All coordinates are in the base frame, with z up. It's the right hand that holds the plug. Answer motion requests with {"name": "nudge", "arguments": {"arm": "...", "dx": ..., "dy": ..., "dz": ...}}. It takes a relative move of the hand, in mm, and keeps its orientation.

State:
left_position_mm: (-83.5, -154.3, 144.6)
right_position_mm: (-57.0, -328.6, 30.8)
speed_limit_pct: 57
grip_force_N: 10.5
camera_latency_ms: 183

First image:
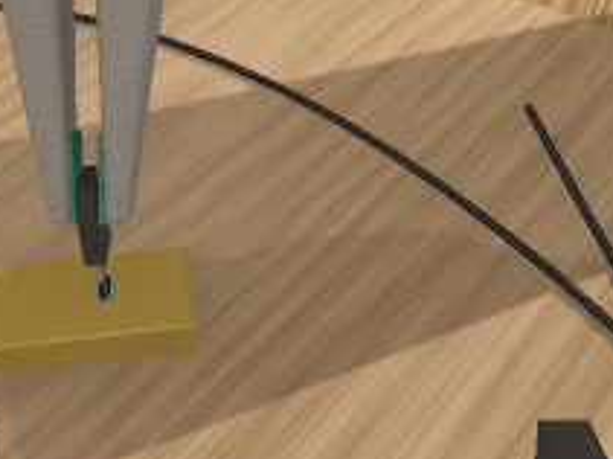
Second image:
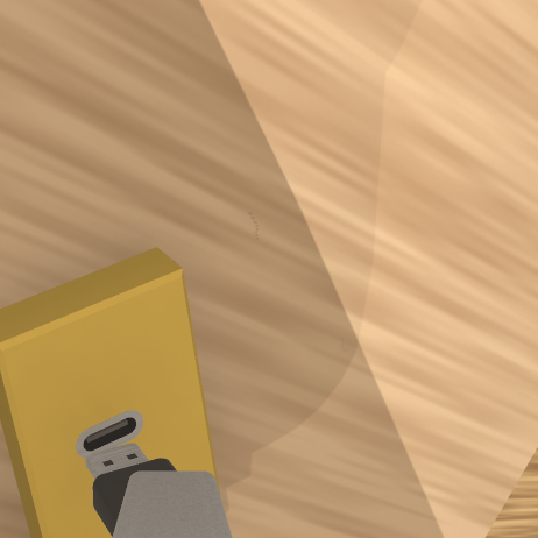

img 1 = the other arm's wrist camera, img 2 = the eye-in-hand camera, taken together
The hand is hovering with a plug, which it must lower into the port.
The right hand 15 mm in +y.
{"name": "nudge", "arguments": {"arm": "right", "dx": 0.0, "dy": 15.0, "dz": 0.0}}

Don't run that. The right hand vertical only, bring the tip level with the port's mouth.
{"name": "nudge", "arguments": {"arm": "right", "dx": 0.0, "dy": 0.0, "dz": -3.7}}
